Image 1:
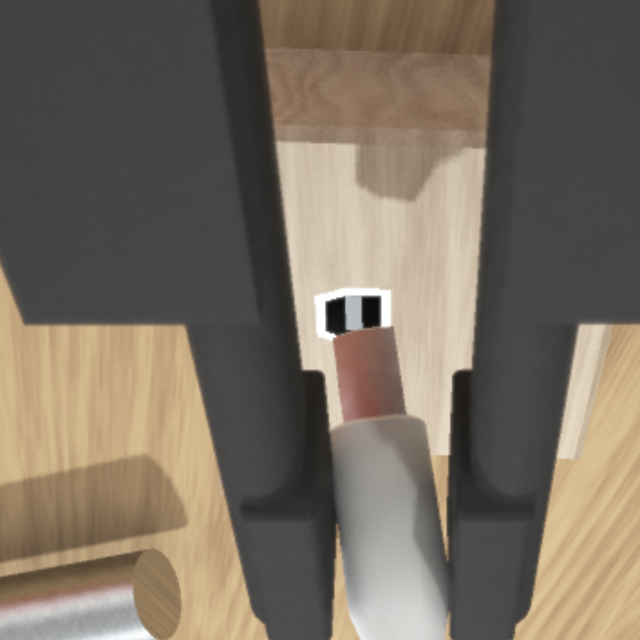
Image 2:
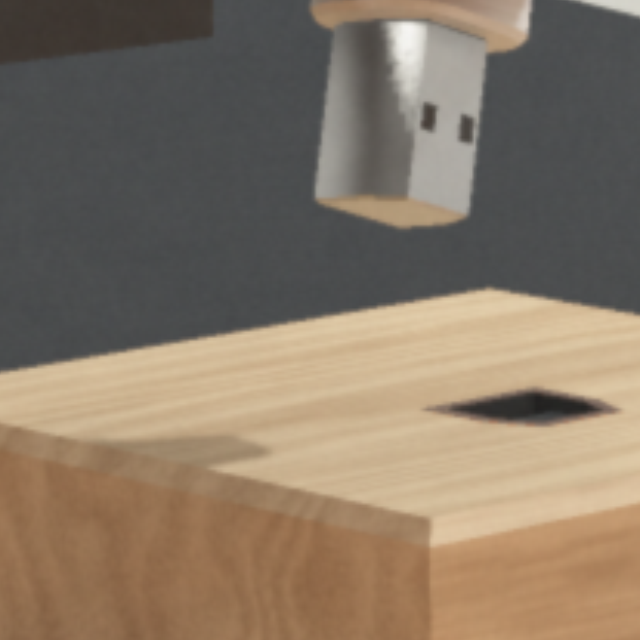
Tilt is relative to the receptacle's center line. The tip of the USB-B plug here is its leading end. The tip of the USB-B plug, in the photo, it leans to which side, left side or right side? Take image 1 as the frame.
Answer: left

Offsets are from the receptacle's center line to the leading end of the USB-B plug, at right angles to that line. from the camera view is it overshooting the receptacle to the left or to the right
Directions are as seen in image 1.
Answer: to the right

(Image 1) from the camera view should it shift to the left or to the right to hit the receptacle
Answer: to the left

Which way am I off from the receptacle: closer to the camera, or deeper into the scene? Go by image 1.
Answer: Closer to the camera.

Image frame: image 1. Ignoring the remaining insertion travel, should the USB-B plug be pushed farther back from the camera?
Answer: Yes.

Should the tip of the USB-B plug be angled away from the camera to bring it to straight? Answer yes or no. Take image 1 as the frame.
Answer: yes
